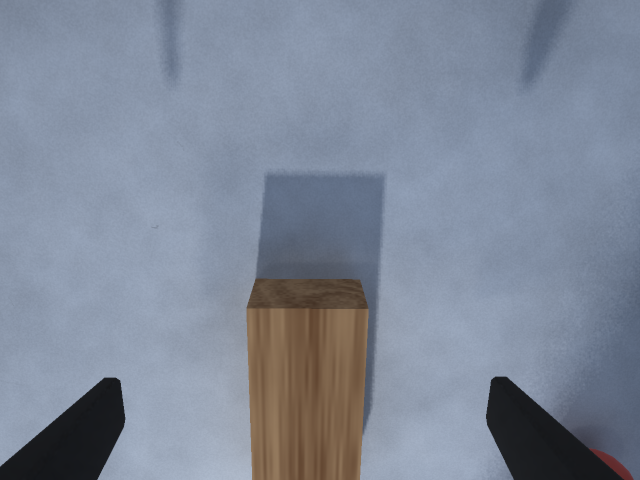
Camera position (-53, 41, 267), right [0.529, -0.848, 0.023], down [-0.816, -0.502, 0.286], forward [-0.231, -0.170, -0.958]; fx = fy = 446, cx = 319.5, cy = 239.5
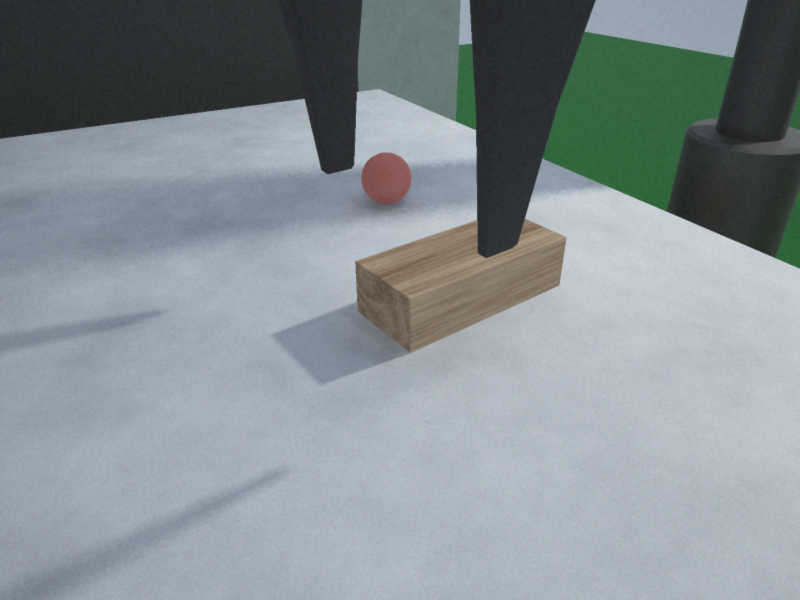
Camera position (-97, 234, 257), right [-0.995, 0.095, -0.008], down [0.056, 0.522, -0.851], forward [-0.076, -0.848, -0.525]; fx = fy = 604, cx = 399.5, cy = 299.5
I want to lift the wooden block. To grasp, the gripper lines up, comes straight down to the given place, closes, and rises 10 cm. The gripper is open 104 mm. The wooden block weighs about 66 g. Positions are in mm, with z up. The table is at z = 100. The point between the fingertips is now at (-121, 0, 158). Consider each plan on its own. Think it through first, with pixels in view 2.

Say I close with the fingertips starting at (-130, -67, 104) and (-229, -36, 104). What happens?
Open fingertips: (410, 248) and (603, 265)
Their height above the table: 4 mm
Way in: clear.
The fingers overlap it by 23 mm from their tips.
They meet a corner or a slope.
That's too steep for friction to hold.
Answer: It slips out as the fingers close.

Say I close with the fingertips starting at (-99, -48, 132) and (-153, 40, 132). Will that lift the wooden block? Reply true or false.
Open fingertips: (352, 219) and (498, 306)
Their height above the table: 32 mm
Way in: clear.
Between the pads: nothing. They close 4 mm short of it.
Answer: false

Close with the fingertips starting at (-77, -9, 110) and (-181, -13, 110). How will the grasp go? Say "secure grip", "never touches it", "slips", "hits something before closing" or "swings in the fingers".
Open fingertips: (310, 297) and (526, 281)
Their height above the table: 10 mm
Way in: a finger hits the wooden block at (532, 244).
Answer: hits something before closing

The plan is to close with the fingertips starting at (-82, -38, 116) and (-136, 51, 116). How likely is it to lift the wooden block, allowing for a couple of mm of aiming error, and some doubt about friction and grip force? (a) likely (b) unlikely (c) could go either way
Open fingertips: (320, 258) and (459, 358)
Their height above the table: 16 mm
Way in: clear.
The fingers overlap it by 12 mm from their tips.
Width at the pads: 41 mm
Once gripped, the pads press on it head-on.
Weight: about 66 g
Center of mass: (463, 273), 46 mm horizontally from the middle of where it's gripped
The pads can hold that.
Answer: a

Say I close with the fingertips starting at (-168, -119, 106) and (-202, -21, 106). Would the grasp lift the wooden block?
Open fingertips: (459, 205) and (562, 279)
Their height above the table: 6 mm
Way in: clear.
The fingers overlap it by 21 mm from their tips.
They meet a corner or a slope.
That's too steep for friction to hold.
Answer: No.
